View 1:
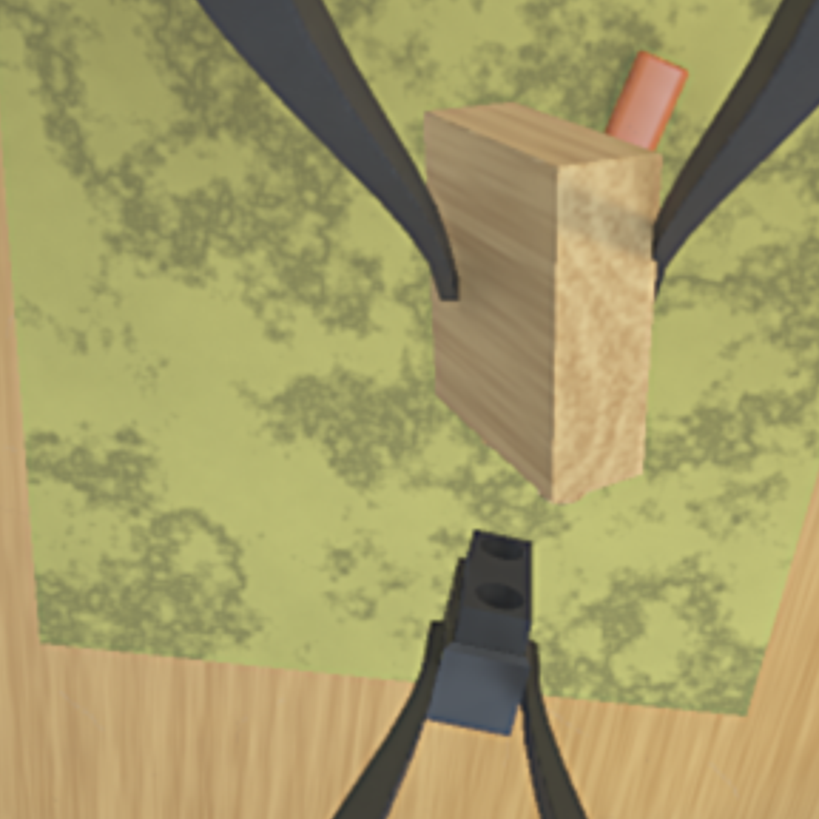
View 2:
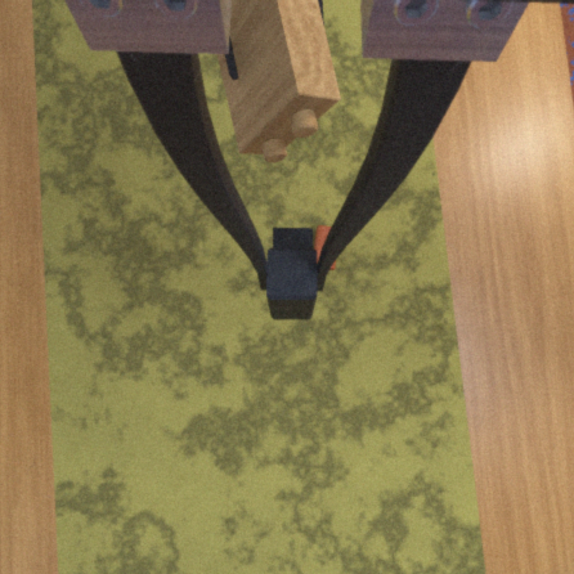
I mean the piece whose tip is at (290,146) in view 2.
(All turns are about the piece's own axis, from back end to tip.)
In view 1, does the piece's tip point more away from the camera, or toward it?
Away
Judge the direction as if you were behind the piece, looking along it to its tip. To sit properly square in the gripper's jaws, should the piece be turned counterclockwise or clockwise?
Clockwise
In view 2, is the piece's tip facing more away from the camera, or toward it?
Toward
